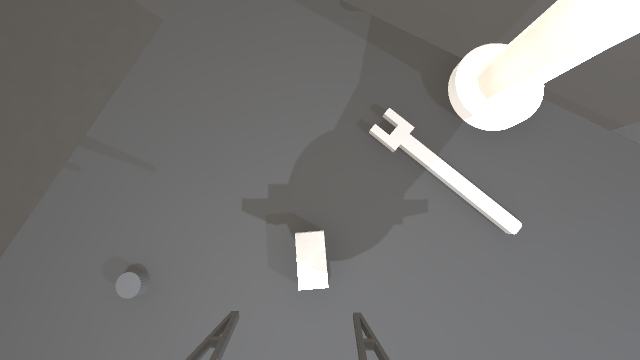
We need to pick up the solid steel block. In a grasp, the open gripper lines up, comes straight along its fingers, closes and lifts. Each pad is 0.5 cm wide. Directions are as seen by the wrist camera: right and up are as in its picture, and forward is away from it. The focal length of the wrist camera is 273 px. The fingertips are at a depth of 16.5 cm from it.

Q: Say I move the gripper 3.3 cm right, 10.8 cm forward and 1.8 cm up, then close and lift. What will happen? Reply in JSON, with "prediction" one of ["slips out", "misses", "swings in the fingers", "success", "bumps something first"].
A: {"prediction": "bumps something first"}

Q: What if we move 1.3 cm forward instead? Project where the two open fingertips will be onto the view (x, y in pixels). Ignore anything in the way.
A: [245, 304] and [350, 305]

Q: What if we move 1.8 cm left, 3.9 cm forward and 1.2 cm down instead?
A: [230, 305] and [322, 306]

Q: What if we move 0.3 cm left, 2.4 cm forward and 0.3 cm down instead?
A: [245, 301] and [344, 303]

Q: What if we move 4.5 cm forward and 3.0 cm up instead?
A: [256, 246] and [345, 247]

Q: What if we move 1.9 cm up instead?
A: [239, 282] and [353, 283]

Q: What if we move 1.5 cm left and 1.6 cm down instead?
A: [214, 340] and [327, 341]

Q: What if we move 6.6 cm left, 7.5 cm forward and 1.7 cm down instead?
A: [189, 292] and [267, 293]
